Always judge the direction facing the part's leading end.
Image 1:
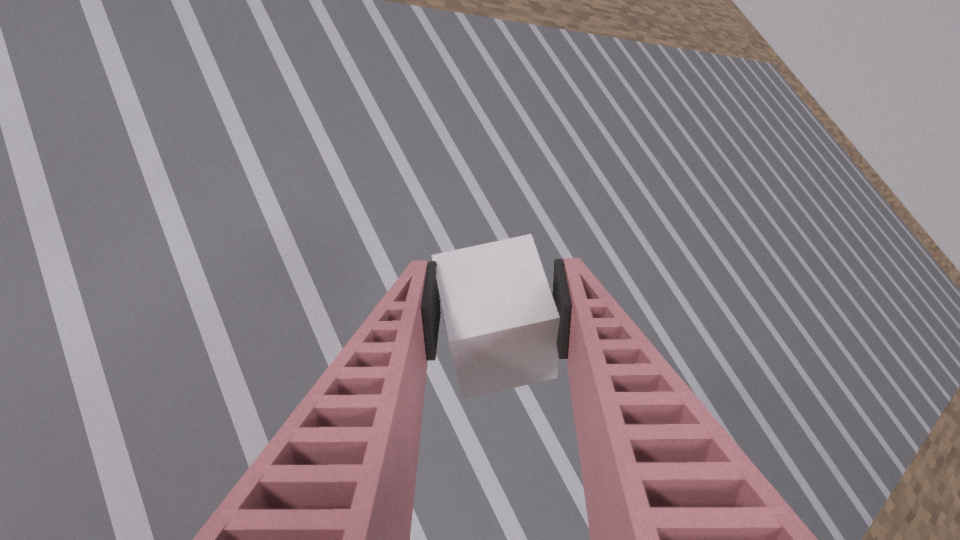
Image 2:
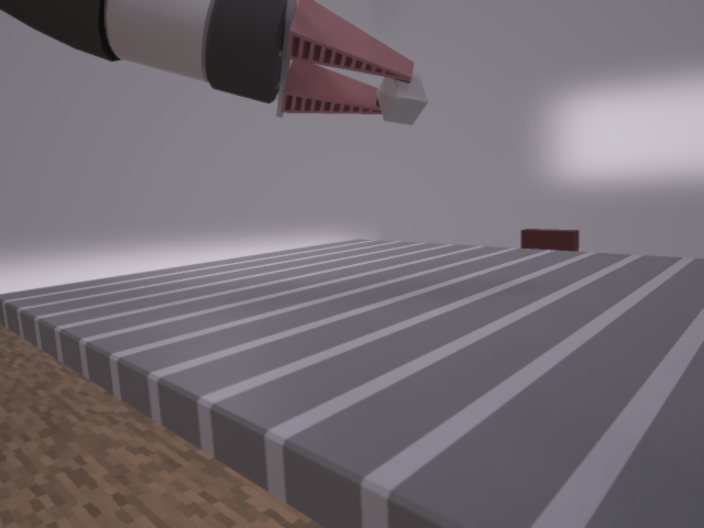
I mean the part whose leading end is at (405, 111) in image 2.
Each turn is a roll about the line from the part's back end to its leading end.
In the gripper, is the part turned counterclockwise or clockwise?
Clockwise
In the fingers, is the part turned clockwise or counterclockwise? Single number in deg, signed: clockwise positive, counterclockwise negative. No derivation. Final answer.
12
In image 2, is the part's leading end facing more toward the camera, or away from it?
Toward
